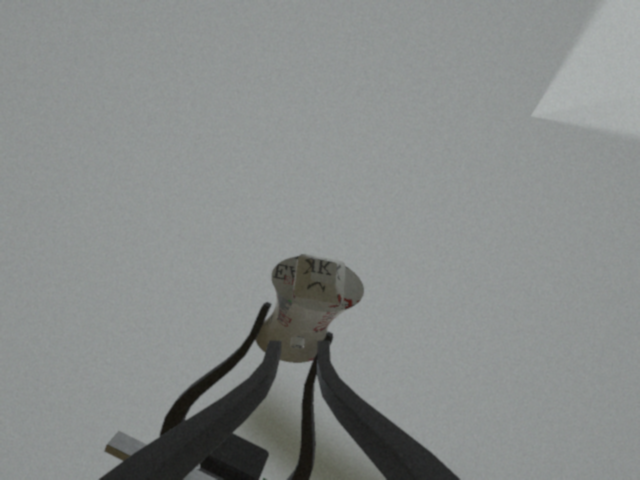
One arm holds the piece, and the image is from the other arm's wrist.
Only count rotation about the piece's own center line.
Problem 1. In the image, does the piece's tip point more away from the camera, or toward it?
toward
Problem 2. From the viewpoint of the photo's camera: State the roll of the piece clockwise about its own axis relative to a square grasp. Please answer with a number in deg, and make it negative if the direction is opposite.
-18
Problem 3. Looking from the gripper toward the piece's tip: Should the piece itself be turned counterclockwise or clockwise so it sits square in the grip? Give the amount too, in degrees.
18° counterclockwise
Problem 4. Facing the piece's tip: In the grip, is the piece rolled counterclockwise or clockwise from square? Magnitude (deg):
18° counterclockwise
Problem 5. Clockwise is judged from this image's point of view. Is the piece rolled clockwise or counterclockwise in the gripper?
counterclockwise
